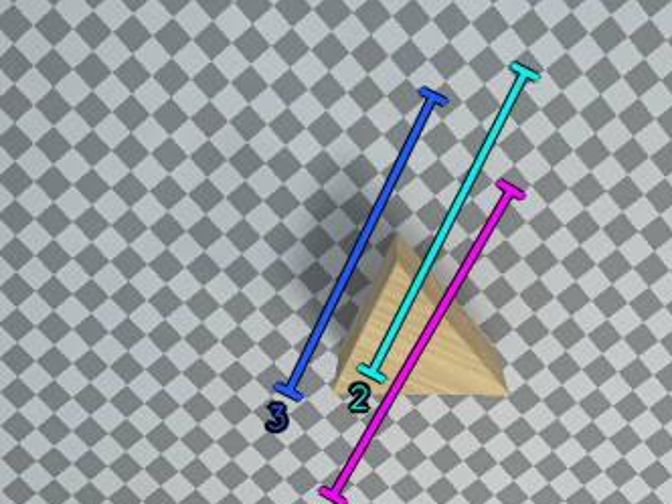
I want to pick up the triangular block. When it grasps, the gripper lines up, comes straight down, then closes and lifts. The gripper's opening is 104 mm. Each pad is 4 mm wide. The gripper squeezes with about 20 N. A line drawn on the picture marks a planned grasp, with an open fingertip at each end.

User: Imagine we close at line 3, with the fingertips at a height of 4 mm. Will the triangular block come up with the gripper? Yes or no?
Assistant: No
